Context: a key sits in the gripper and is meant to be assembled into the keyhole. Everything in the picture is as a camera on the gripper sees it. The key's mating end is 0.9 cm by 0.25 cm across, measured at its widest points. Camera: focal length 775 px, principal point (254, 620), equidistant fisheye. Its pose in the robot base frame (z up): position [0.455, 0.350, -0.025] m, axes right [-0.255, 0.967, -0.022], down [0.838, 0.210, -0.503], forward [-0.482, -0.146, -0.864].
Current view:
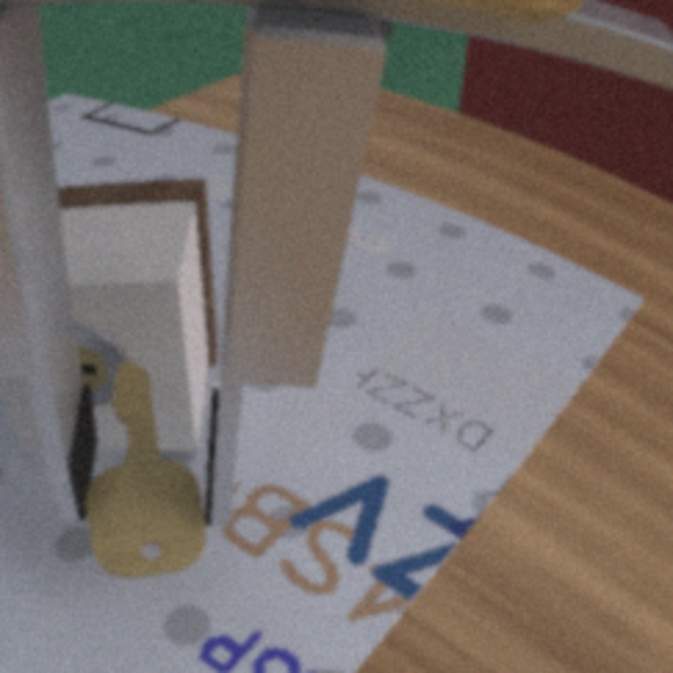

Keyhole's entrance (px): (75, 369)
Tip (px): (126, 365)
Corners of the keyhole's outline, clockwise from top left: (53, 365), (94, 363), (97, 374), (56, 376)
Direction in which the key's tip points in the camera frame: [-0.16, -0.98, 0.14]
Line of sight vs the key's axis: 62.0°

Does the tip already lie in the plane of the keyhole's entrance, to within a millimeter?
Yes
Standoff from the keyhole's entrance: 0.9 mm
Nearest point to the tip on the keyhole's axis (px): (74, 372)
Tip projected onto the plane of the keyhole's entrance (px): (127, 362)

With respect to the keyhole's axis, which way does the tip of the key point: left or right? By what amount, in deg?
18.4° left

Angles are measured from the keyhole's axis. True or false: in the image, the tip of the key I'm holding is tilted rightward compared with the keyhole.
False

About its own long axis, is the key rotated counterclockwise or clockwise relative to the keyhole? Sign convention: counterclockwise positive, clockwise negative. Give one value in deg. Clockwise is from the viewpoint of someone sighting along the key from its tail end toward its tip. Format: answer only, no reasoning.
-5.6

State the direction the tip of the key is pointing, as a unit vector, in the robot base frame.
[-0.84, -0.38, 0.38]

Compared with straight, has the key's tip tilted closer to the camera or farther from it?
Closer to the camera.

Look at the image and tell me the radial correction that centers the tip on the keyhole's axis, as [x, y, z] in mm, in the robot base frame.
[2.6, -11.9, -1.7]

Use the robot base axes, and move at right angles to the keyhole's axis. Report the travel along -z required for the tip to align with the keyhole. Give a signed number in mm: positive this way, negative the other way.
1.7

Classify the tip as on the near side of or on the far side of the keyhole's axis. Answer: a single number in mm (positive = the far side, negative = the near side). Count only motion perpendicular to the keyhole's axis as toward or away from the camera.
-5.9

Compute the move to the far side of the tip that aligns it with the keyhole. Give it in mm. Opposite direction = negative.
5.9
